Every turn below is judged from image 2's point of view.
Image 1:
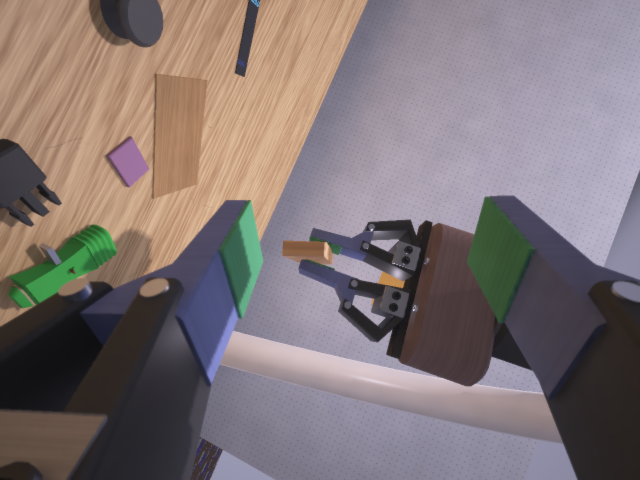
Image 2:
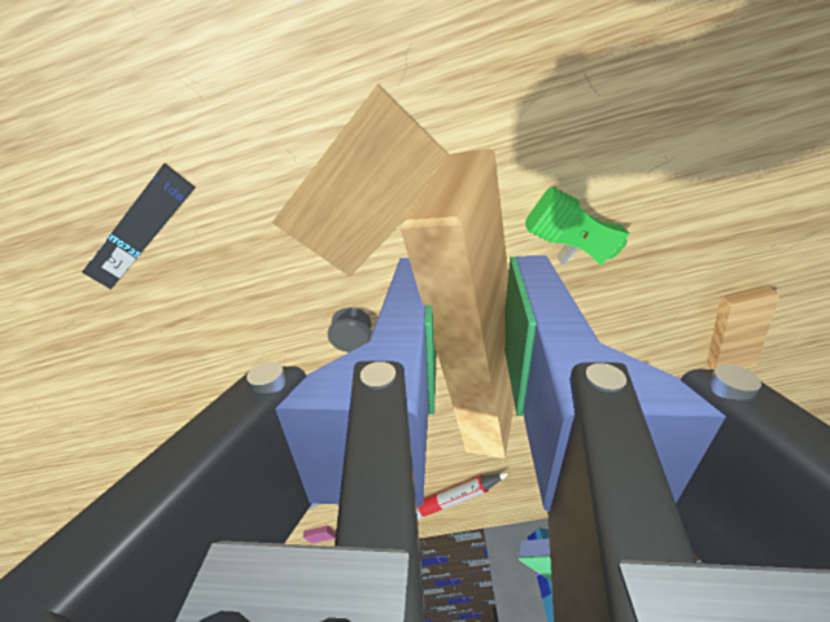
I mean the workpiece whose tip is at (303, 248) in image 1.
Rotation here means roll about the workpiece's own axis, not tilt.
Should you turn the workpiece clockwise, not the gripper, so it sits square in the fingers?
No
